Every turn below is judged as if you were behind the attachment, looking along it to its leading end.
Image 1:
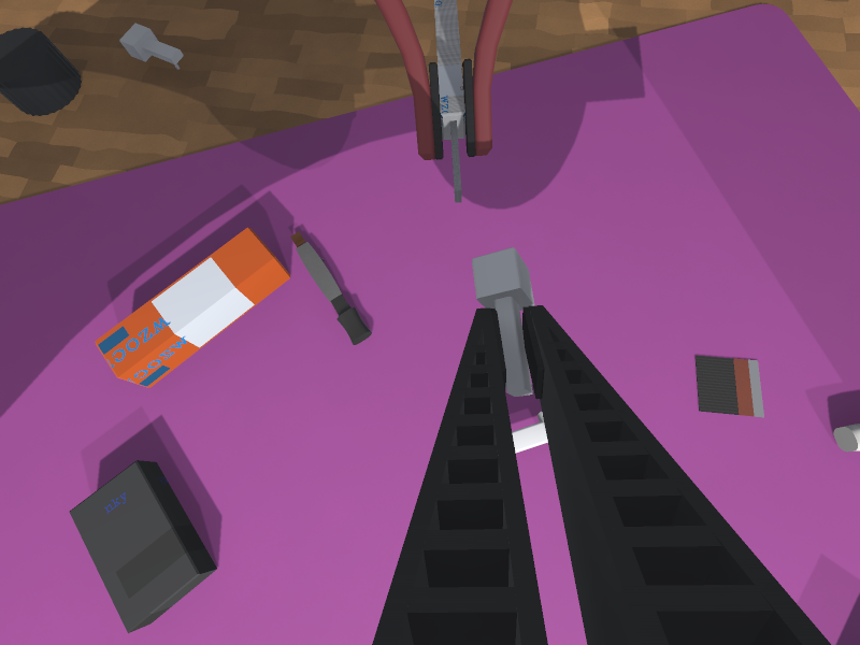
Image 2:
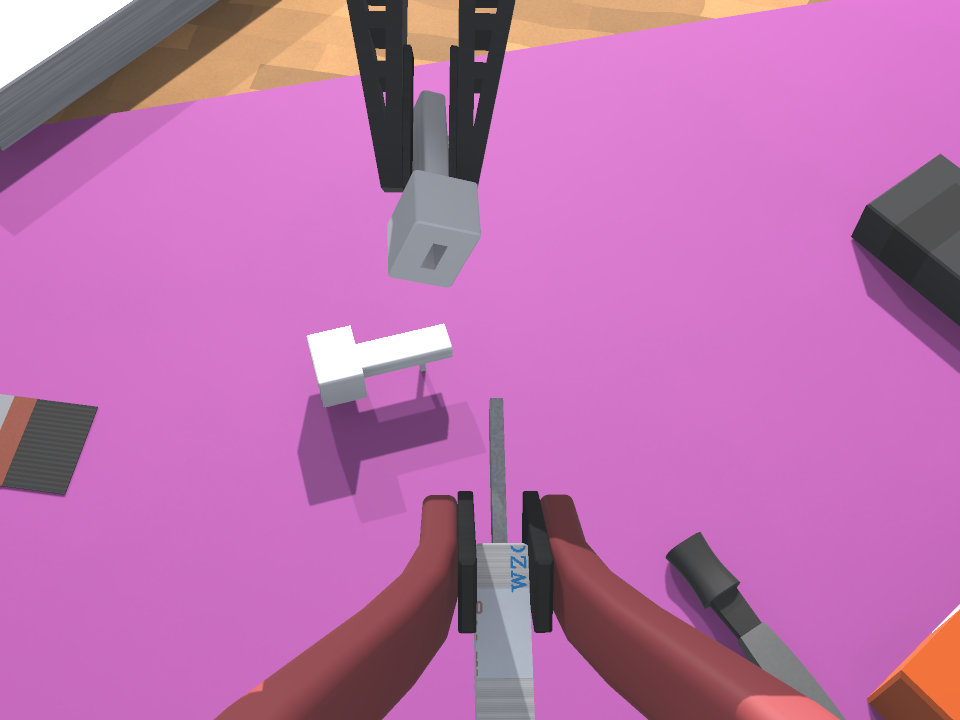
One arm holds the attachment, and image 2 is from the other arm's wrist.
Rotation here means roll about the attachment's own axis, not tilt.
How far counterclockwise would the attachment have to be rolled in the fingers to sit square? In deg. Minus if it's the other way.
-20
